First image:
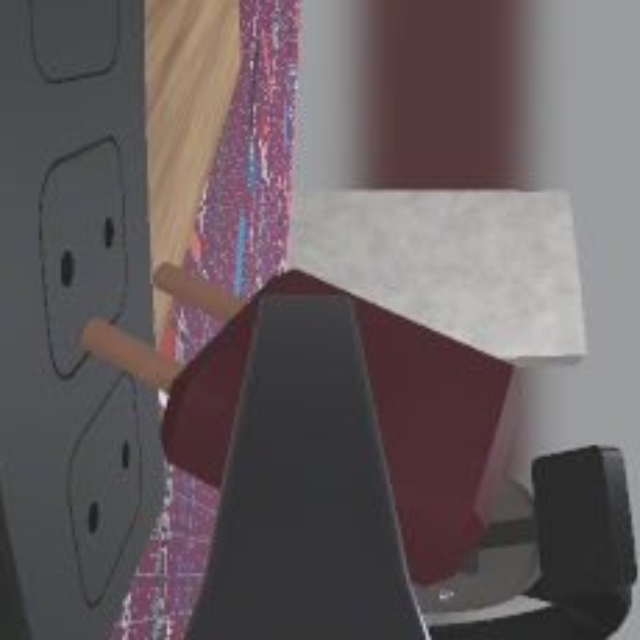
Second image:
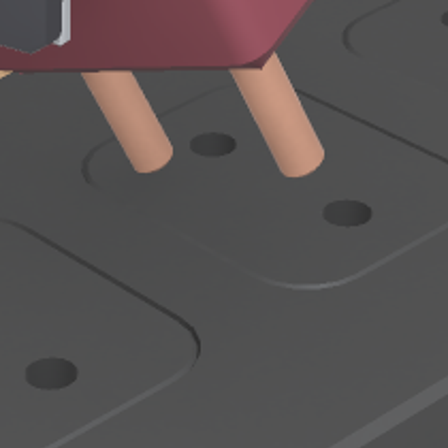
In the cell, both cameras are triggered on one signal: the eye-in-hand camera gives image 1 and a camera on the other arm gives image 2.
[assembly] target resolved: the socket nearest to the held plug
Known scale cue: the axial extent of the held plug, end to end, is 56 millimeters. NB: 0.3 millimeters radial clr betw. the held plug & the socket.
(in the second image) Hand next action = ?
Swing the held plug's rear end 24° to the right and 5° further from the camera, pivoting on its leading end. Roll it 12° clockwise, as seen from its rear end. Move the held plug 0.005 m to the right and 0.005 m further from the camera. Then push it straight in.
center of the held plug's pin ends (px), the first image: [124, 300]
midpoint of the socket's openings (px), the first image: [89, 249]
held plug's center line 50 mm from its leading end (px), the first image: [450, 458]
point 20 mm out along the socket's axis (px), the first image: [229, 254]
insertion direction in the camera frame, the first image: [-1.00, -0.01, 0.06]
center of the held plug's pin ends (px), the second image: [227, 163]
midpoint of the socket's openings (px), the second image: [278, 178]
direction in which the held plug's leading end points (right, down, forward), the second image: [0.48, 0.65, 0.59]
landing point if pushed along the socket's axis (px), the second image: [226, 205]
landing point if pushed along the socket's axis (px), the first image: [93, 298]
